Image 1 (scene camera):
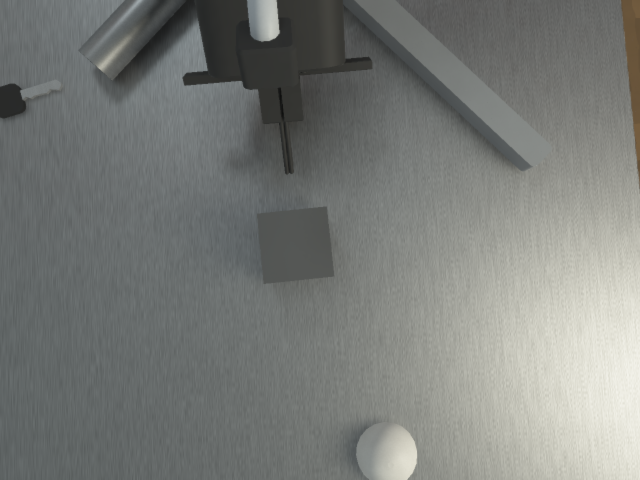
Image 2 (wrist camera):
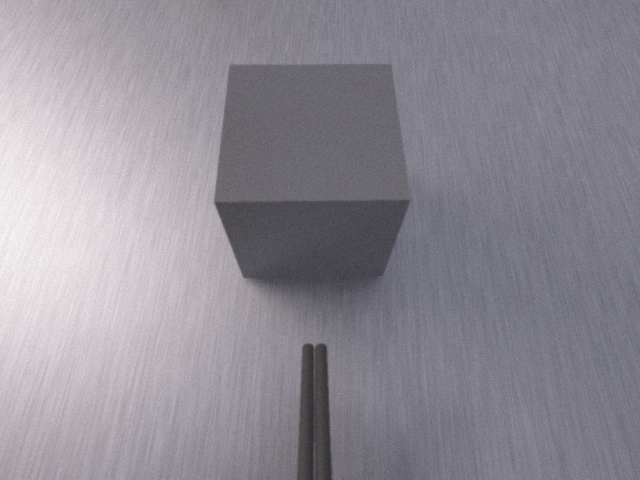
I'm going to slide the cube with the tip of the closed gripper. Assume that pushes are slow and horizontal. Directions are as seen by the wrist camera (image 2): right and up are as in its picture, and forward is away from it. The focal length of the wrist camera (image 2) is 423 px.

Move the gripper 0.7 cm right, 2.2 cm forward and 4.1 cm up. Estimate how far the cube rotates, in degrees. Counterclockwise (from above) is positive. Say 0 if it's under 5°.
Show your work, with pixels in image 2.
The push goes from (314, 365) to (337, 218).
In image 2, it goes mostly up.
The center of mass is at (312, 178). Projected to the push's height, it's at (312, 186).
The push's line passes right of the center of mass.
Pushing up, right of the center of mass, turns it counterclockwise.
Answer: 11

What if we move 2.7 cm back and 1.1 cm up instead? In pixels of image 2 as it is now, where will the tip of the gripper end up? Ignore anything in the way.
(310, 350)

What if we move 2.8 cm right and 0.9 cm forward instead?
(410, 356)
